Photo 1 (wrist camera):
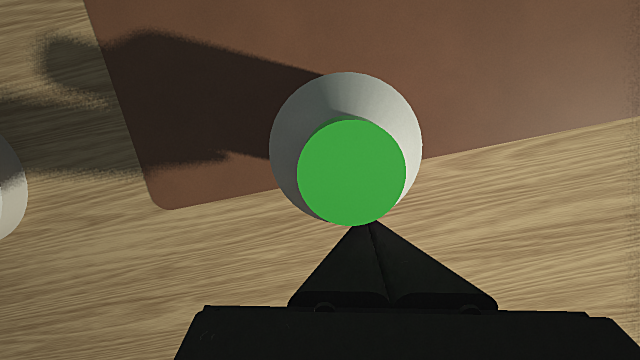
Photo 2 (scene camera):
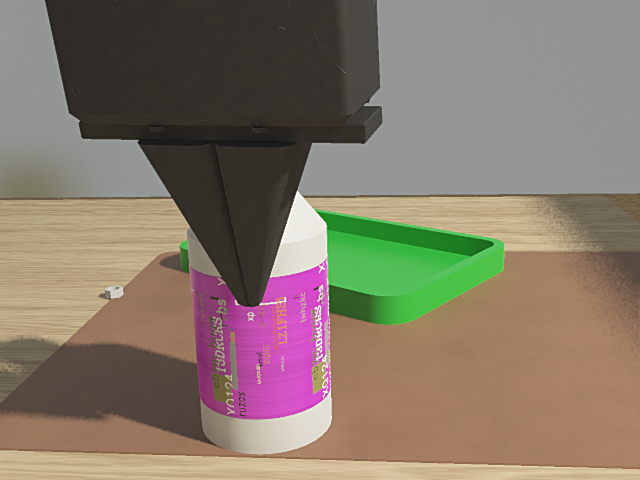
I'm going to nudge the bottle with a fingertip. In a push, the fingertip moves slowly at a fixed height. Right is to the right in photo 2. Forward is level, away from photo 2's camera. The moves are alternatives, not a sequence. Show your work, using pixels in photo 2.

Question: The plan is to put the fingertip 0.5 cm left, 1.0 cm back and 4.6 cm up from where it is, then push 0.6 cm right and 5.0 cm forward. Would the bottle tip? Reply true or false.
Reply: Center of mass: (261, 307)
Path: (224, 183) to (255, 157)
The push is 11.0 cm up, and the edge of the base is 2.7 cm past the center of mass.
Tipping takes table friction over about 0.2, and most tables have more.
Answer: true

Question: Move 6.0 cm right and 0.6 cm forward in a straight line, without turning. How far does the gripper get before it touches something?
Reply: Path of the gripper's tip: (250, 304) to (417, 294)
Height above the table: 6.5 cm to 6.5 cm
Nothing is in the way.
Answer: All the way
